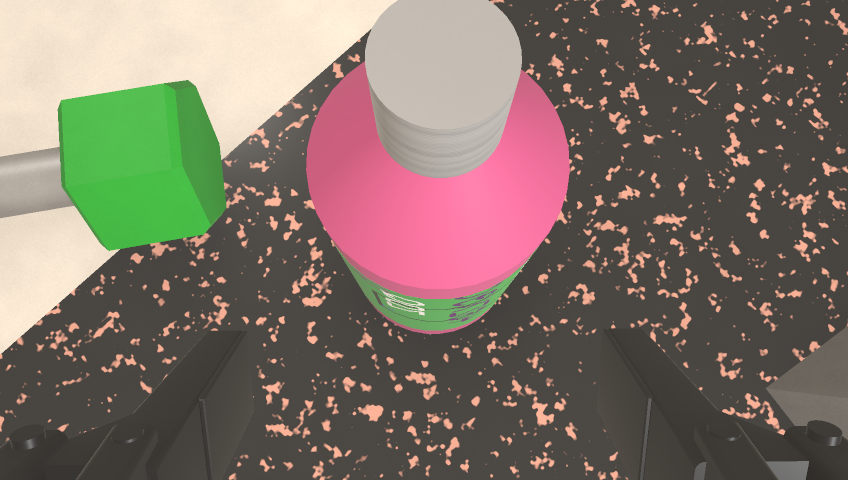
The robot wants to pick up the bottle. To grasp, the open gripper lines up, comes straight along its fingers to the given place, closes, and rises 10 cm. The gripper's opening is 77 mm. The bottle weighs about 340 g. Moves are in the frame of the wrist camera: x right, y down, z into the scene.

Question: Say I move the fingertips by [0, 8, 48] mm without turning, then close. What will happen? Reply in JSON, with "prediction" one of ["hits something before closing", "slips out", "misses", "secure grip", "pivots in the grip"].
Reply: {"prediction": "misses"}

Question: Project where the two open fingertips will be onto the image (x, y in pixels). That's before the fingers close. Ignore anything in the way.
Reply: [295, 363] and [554, 362]
